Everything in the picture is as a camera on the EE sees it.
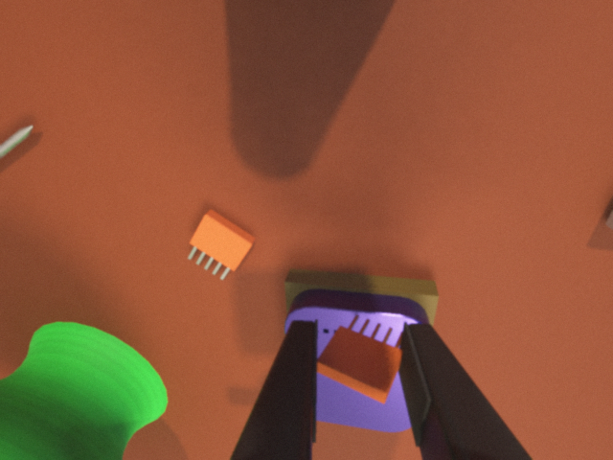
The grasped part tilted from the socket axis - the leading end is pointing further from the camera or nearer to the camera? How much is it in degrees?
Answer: 0 deg

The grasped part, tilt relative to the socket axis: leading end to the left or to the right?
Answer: Right

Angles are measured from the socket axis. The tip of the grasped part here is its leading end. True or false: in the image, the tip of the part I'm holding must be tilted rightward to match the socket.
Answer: False

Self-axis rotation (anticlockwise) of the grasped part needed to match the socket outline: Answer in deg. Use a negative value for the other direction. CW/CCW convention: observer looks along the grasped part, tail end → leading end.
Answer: 1

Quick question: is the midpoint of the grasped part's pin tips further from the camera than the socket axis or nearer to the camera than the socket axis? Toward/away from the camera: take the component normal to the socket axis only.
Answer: Nearer

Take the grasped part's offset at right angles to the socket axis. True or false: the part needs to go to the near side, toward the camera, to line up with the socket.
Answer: False

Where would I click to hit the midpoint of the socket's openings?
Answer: [336, 332]

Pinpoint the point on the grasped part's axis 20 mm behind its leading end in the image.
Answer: [353, 374]

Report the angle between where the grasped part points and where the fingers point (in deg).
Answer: 28 deg

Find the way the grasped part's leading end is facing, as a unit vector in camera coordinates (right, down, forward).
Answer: [0.50, -0.42, 0.76]

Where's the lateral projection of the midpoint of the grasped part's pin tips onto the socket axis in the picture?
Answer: [335, 338]

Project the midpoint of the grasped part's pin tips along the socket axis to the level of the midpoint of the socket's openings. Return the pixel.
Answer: [379, 318]
